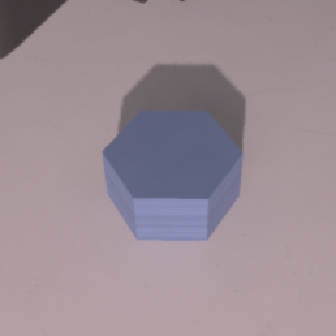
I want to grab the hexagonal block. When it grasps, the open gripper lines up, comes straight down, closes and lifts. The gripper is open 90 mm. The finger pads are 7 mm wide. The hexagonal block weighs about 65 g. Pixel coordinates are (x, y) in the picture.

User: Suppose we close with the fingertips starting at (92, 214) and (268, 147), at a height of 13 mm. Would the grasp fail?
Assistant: No.
